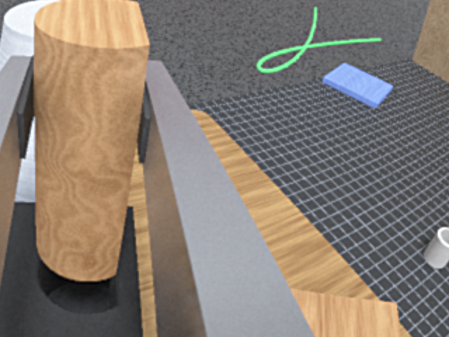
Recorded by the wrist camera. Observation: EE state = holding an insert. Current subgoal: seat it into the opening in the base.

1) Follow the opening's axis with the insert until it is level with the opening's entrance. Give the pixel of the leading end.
[84, 270]
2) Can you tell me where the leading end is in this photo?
[86, 241]
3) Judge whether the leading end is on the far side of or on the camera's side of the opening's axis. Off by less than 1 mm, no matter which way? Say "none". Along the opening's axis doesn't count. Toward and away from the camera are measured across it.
none
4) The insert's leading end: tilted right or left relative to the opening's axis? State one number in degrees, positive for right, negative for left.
-1
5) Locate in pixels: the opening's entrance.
[87, 271]
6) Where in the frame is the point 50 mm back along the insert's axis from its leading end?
[95, 135]
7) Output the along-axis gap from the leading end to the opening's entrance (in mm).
18.9 mm
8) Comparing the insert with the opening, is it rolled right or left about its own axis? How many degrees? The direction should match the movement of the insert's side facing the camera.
0 degrees
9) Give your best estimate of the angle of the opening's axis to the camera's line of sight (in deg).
36 degrees
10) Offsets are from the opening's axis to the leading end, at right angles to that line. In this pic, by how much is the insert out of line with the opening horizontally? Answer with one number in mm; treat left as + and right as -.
+1.0 mm
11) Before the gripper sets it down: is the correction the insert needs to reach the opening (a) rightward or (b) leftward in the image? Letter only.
a
